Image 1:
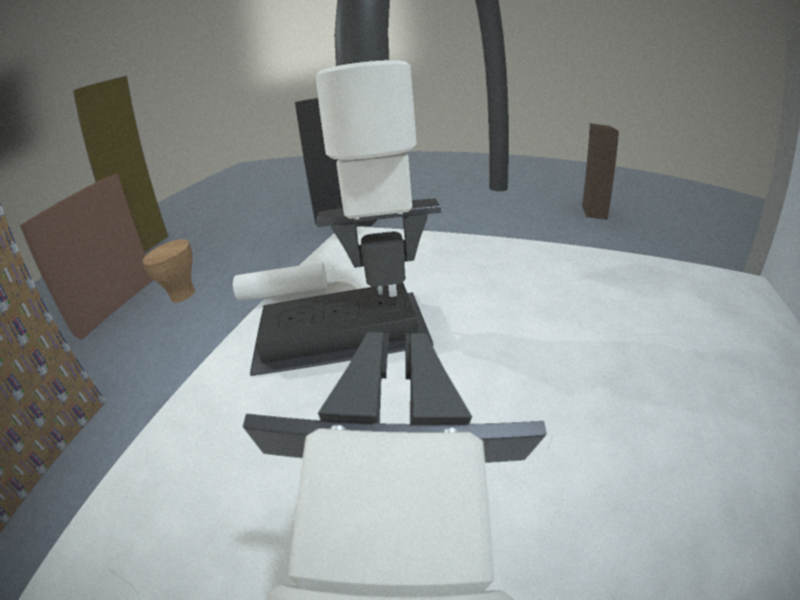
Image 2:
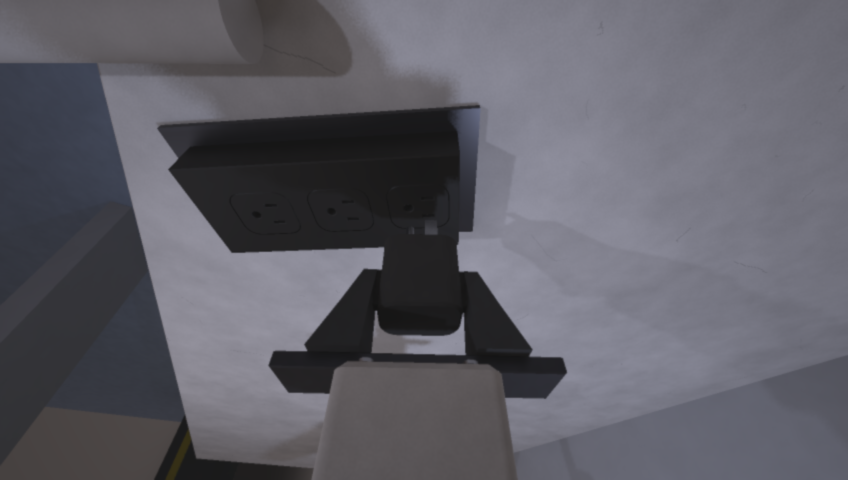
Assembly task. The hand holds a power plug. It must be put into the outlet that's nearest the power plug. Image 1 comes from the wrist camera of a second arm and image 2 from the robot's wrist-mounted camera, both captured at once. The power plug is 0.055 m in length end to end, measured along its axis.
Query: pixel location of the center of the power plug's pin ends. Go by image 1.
[387, 292]

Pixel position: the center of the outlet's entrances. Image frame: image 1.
[386, 301]

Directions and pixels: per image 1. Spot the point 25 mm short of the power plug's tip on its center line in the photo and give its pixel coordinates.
[384, 269]

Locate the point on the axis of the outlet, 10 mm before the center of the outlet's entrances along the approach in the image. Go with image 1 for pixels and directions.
[385, 292]

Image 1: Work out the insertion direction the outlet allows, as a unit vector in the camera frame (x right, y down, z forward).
[0.08, 0.82, 0.56]

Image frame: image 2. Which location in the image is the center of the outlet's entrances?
[418, 207]

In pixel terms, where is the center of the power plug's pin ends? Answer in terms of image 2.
[420, 229]

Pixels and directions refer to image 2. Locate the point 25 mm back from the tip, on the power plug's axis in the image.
[420, 265]

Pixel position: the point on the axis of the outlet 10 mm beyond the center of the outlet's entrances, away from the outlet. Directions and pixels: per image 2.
[418, 220]

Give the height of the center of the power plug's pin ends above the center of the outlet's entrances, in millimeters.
12.5

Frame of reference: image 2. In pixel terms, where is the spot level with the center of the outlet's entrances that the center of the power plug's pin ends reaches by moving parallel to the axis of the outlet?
[421, 213]

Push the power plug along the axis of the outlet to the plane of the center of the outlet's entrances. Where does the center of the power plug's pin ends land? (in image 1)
[388, 304]

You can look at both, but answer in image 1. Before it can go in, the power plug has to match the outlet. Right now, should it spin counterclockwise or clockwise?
counterclockwise

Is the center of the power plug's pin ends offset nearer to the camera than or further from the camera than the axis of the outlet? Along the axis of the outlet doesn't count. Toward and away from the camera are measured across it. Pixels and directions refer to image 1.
Nearer

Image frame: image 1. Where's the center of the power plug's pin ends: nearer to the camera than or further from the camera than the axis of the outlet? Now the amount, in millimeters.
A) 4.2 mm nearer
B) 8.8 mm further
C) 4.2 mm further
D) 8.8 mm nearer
A

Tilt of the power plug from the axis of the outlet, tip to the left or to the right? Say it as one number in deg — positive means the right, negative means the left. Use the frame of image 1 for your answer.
-0.5

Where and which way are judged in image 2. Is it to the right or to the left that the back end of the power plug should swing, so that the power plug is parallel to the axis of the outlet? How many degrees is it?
0.5 degrees left
